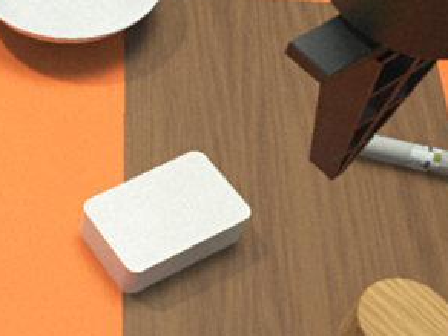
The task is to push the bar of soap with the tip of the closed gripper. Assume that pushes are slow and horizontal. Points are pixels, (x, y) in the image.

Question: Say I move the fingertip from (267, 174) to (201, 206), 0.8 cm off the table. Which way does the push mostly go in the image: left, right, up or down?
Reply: left

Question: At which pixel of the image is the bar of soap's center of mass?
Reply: (163, 221)

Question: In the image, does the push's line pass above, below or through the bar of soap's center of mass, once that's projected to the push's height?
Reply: Through it

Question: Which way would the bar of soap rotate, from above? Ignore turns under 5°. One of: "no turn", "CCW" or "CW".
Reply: no turn
